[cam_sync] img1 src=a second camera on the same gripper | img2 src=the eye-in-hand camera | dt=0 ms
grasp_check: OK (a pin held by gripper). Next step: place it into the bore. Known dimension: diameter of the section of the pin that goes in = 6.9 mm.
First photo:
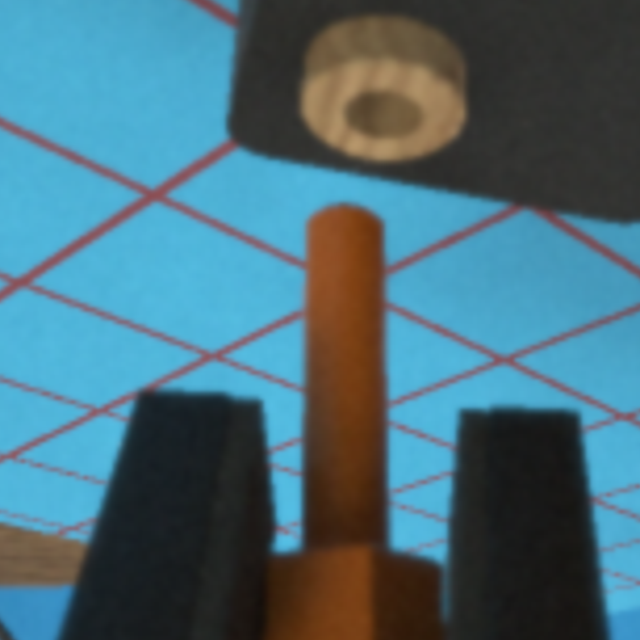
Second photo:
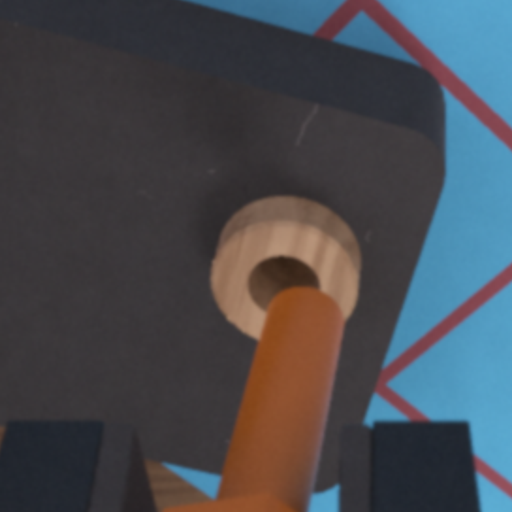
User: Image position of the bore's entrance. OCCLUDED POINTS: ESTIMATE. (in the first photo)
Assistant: (383, 115)

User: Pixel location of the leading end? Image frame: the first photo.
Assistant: (345, 219)

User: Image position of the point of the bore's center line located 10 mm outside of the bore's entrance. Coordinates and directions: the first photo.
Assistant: (380, 212)

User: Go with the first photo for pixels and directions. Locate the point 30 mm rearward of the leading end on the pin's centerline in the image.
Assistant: (345, 556)

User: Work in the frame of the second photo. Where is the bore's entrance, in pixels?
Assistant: (284, 287)

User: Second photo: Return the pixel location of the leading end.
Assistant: (306, 314)

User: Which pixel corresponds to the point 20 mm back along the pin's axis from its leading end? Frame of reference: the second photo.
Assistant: (272, 461)

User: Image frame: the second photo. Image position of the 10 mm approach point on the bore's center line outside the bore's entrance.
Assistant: (272, 347)

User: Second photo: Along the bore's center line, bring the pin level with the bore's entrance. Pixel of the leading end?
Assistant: (314, 261)

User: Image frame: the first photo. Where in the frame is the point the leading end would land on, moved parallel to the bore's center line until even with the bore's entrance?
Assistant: (349, 134)

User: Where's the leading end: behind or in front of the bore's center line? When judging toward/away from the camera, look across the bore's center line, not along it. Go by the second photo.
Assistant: In front

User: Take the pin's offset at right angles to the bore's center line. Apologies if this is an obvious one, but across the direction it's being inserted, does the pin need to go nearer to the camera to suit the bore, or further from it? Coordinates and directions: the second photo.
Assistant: further
